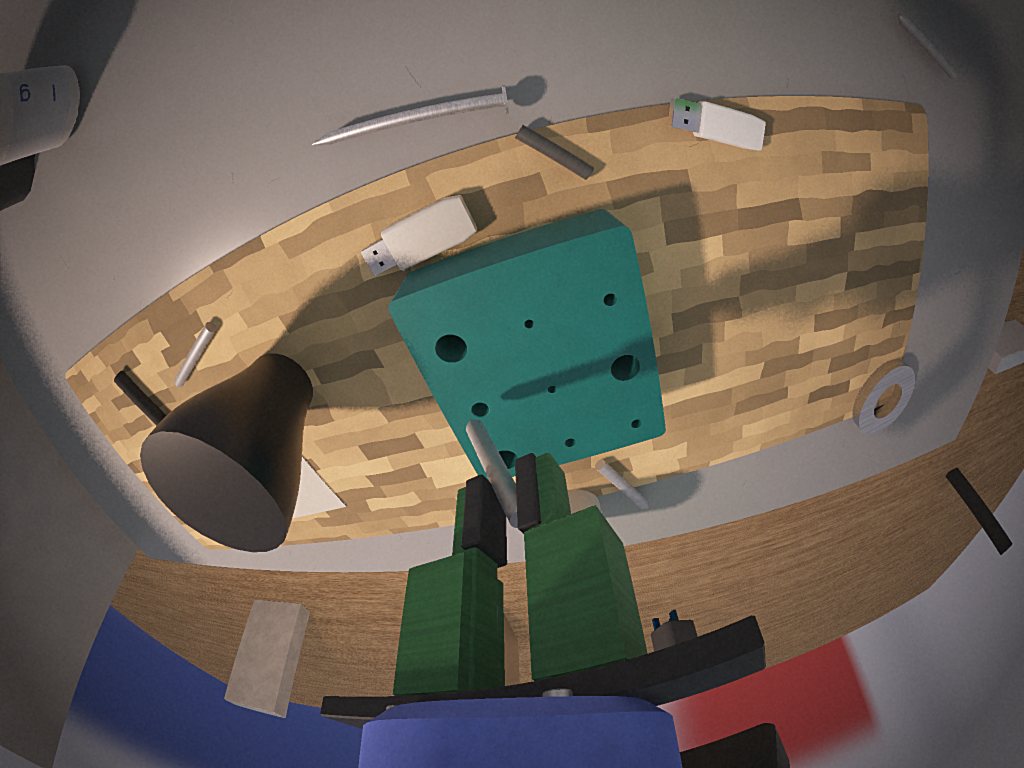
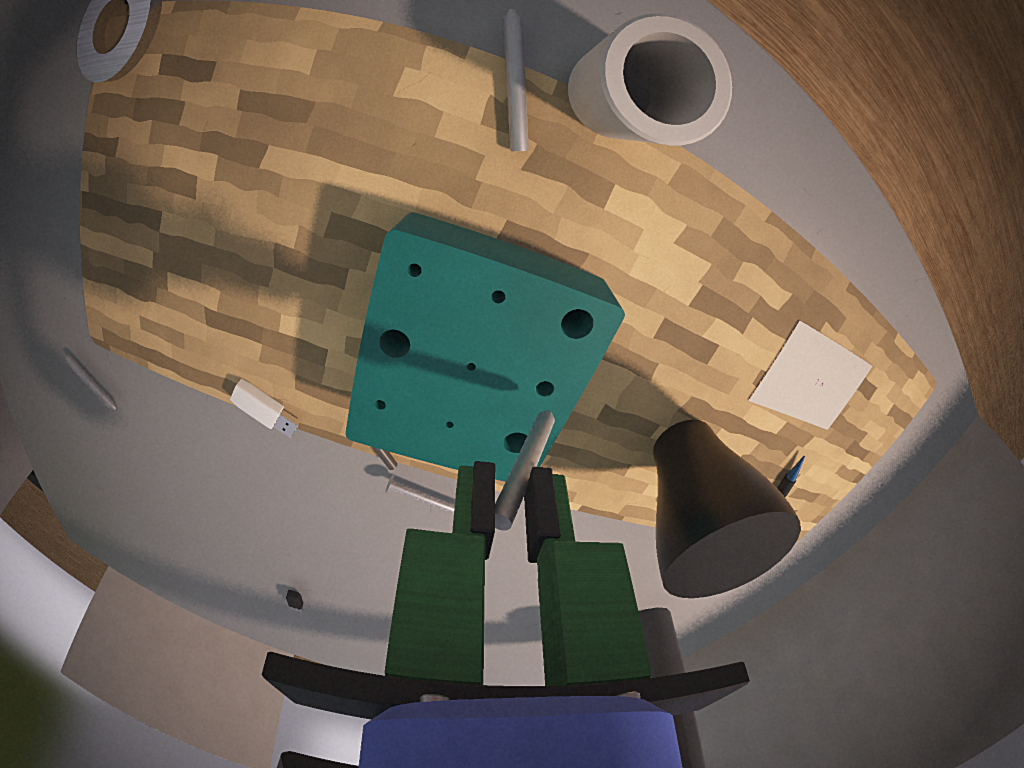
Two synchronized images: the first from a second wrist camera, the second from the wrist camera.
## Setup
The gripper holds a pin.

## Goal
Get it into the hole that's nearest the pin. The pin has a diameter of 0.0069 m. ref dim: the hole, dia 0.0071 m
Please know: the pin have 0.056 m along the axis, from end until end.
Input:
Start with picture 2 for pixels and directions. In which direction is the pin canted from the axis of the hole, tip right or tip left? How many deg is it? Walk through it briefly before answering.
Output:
Tip at [548, 413]
50 mm back along its center line: [506, 506]
If it were straight, that would be at [563, 519]
The difference has a component of 54.0 px left
At about 3.47 px/mm, that's 54.0 / 3.47 = 15.6 mm
Its rear end leans asin(15.6 / 50) = 18° that way, so its tip points right
So: right, 18°
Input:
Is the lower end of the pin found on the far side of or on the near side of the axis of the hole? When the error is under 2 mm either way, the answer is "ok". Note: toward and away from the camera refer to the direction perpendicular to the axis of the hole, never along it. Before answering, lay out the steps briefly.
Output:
Picture 2: tip at [548, 413], hole at [544, 389]
Picture 1: tip at [472, 422], hole at [480, 410]
Let g be the gap along the axis, d the offset away from picture 2's camera, and s the offset to the right in picture 2
s ≈ -0.2 mm
In picture 2 it looks 9.3 mm out along the axis: 0.58 g + 0.82 d = 9.3
In picture 1 it looks 5.0 mm out along the axis: 0.61 g - 0.46 d + 0.64 s = 5.0
Solving: g = 11.1 mm, d = 3.5 mm
So: far side
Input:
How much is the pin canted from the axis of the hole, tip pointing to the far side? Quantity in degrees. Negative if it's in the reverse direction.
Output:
7
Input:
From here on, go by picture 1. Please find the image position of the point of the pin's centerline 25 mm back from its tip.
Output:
[490, 458]
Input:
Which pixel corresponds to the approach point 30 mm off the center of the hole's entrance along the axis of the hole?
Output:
[477, 462]
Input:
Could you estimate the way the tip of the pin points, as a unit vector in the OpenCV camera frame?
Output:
[-0.32, -0.40, 0.86]
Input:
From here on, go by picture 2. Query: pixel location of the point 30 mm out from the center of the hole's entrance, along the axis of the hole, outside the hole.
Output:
[552, 439]
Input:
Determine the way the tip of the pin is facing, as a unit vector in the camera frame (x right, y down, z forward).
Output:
[0.30, -0.48, 0.82]
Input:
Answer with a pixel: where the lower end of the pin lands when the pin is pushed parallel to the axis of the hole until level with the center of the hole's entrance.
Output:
[545, 396]
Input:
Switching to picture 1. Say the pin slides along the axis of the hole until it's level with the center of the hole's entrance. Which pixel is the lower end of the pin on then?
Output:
[473, 405]
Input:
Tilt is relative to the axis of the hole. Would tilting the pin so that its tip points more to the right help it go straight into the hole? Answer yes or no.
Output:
yes
